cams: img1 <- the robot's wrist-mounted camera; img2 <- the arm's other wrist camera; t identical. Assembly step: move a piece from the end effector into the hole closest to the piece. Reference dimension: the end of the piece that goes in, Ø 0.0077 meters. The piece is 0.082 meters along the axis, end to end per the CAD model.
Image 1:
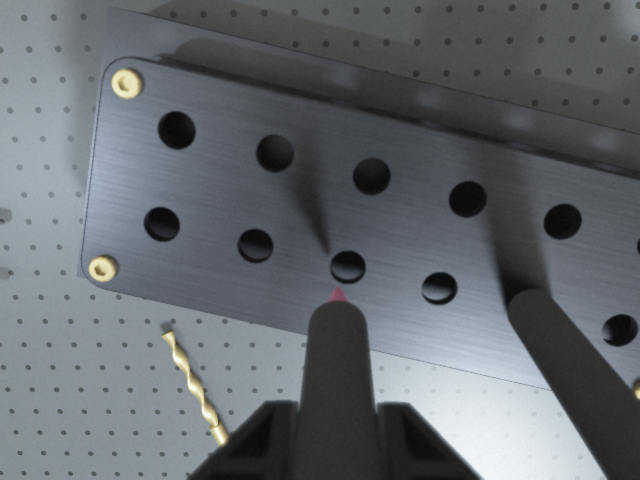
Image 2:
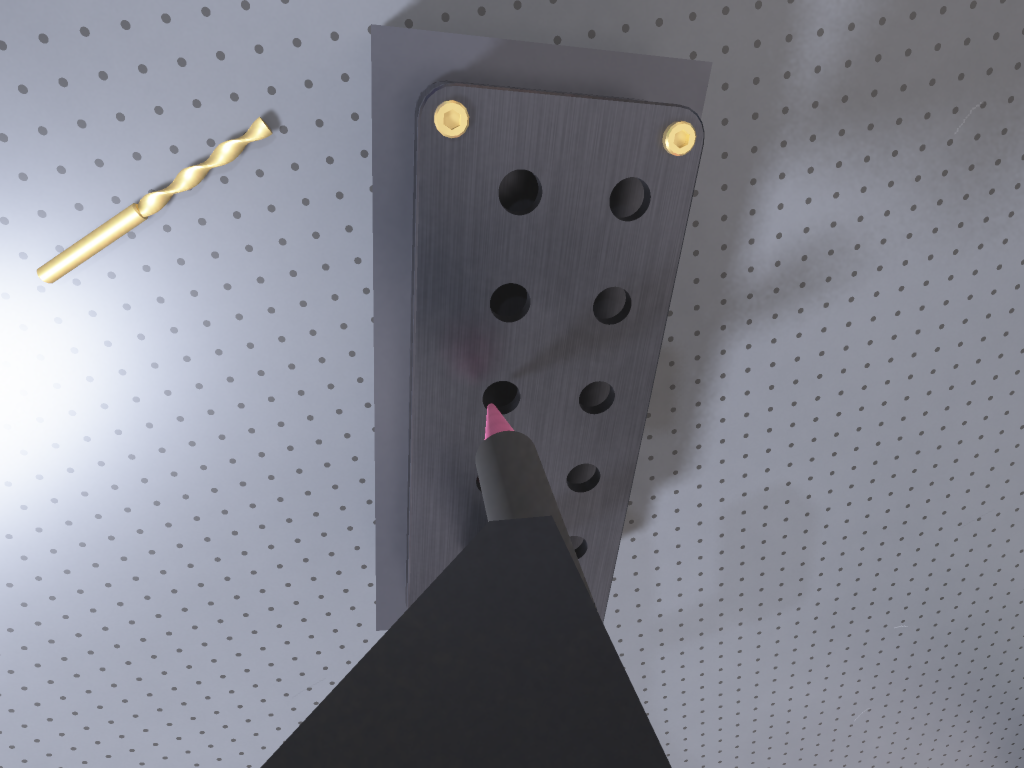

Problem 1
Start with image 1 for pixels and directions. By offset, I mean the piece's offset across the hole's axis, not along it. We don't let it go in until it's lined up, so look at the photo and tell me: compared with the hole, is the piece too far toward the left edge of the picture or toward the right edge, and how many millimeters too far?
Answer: Toward the left edge, 2 mm
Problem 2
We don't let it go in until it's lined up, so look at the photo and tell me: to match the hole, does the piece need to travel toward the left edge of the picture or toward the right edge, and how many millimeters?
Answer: Toward the right edge, 2 mm
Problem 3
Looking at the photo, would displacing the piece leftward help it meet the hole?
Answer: No
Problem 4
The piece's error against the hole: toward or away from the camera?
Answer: Away
